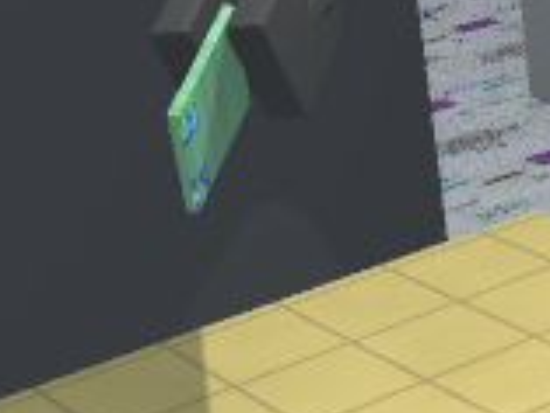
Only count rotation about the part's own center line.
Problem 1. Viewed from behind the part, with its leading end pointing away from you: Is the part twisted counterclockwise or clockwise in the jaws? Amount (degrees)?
Counterclockwise, 16°
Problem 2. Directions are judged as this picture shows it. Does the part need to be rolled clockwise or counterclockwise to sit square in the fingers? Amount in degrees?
Counterclockwise, 16°
